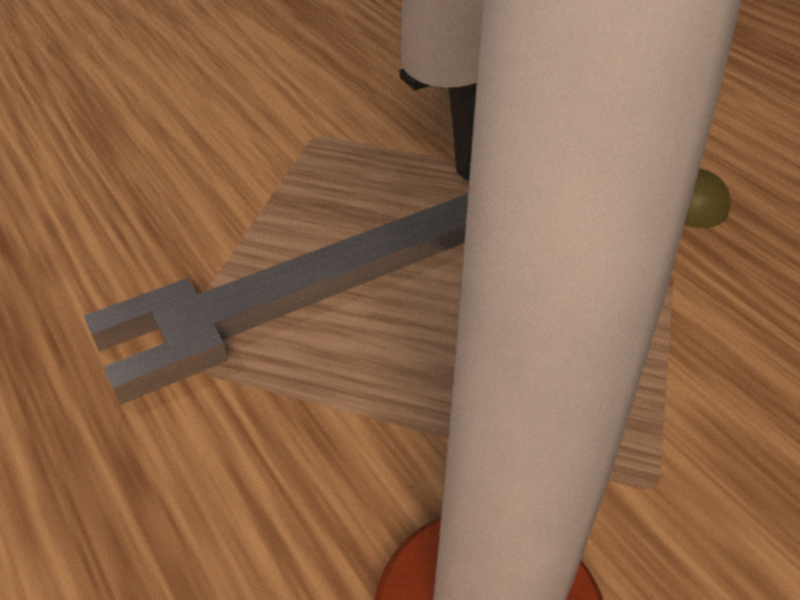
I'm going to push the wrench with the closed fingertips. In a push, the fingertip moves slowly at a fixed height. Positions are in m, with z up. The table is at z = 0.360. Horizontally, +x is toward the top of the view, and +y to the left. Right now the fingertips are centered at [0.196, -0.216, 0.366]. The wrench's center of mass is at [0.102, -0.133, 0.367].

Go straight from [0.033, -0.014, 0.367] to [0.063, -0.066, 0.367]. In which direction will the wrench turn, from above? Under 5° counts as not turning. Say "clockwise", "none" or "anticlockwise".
none
